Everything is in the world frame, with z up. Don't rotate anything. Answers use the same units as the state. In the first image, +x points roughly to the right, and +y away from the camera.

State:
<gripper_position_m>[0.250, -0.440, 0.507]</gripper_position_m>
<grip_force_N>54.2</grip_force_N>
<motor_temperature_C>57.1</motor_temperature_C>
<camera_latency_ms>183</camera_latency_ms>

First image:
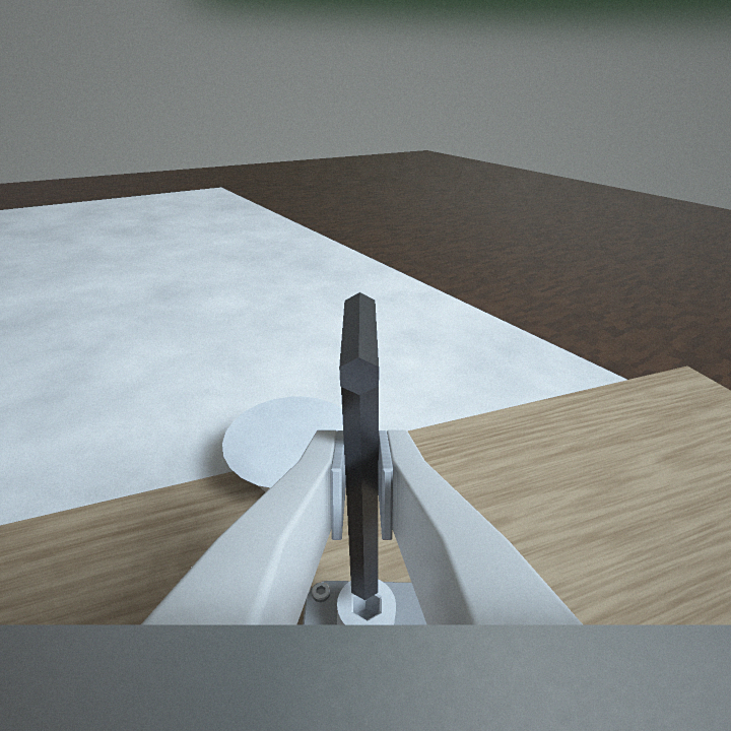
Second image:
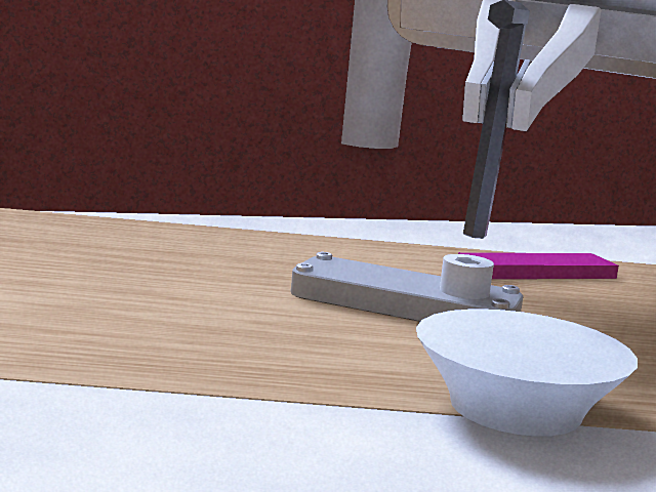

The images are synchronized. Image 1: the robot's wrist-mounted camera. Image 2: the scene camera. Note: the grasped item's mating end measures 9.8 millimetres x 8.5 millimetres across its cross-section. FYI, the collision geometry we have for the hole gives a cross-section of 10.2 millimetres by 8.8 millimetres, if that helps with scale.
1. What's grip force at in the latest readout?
54.2 N
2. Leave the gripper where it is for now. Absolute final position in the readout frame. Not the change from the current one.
[0.250, -0.440, 0.507]
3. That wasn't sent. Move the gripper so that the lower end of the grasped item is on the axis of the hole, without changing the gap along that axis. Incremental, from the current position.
[0.001, 0.000, 0.000]
